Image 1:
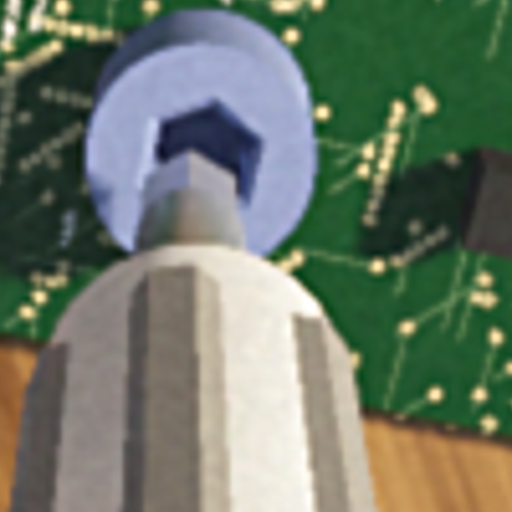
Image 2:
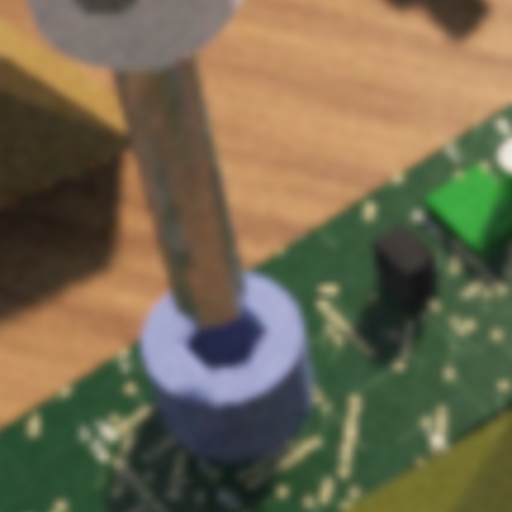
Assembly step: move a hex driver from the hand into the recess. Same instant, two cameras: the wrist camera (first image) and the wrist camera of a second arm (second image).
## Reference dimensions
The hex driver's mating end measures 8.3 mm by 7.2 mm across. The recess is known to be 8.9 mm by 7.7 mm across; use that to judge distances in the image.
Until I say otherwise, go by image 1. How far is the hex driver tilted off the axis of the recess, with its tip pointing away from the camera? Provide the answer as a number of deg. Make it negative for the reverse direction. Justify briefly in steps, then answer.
Tip at (188, 202)
50 mm back along its center line: (193, 444)
If it were straight, that would be at (182, 455)
The difference has a component of 10.5 px closer to the camera
At about 15.26 px/mm, that's 10.5 / 15.26 = 0.7 mm
Its back end leans asin(0.7 / 50) = 1° that way, so its tip points farther from the camera
=> 1

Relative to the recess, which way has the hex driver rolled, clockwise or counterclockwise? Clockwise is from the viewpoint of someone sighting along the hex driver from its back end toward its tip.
counterclockwise

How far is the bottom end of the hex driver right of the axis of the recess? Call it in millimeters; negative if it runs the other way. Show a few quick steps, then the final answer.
Tip at (188, 202), recess at (200, 162)
Gap along the axis ≈ 7.4 mm
Pushed straight in, it lands at (189, 173)
Its miss has a component of 11.1 px left
Scale that way ≈ 12.43 px/mm
Offset = 11.1 / 12.43 = 0.9 mm
=> -0.9

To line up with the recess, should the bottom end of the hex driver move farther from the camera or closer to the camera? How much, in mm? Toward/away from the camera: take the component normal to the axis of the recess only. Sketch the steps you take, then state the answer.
Image 1: tip at (188, 202), recess at (200, 162)
Image 2: tip at (212, 302), recess at (222, 336)
Let g be the gap along the axis, d the offset away from image 1's camera, and s the offset to the right in image 1
s ≈ -0.9 mm
In image 1 it looks 3.0 mm out along the axis: 0.29 g + 0.96 d + 0.01 s = 3.0
In image 2 it looks 3.7 mm out along the axis: 0.64 g - 0.63 d + 0.44 s = 3.7
Solving: g = 7.3 mm, d = 0.9 mm
=> closer, 0.9 mm

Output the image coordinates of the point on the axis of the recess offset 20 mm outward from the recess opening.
(199, 243)

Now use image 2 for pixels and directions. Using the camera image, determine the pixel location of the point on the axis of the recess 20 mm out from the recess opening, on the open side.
(191, 211)

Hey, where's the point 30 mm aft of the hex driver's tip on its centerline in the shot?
(160, 89)

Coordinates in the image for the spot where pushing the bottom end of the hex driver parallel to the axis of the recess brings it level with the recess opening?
(222, 345)

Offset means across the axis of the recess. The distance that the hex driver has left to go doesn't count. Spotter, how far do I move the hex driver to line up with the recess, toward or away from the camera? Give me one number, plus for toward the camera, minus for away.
-1.3 mm

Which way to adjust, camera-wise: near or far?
Far.
